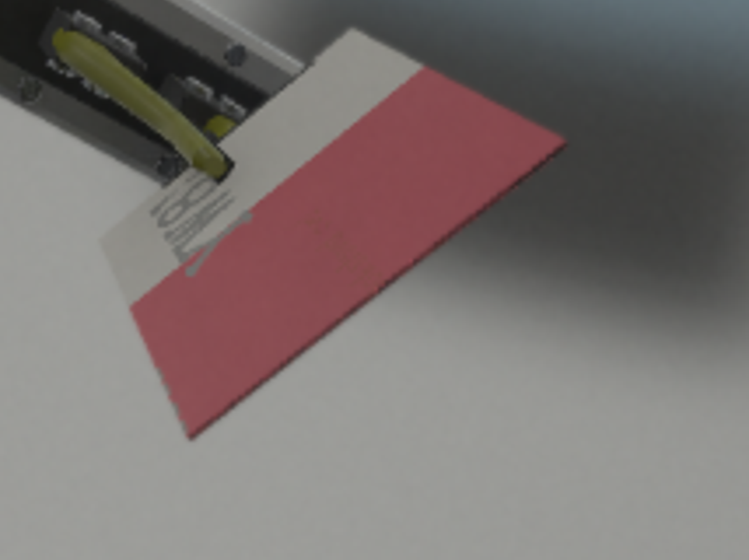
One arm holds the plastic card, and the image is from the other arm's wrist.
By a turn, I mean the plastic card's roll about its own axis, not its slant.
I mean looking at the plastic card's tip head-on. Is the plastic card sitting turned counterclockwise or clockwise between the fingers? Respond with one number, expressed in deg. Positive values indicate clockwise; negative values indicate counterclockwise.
+20.3

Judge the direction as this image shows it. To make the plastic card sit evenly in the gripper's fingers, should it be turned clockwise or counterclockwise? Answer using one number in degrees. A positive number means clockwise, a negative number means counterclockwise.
-20.3
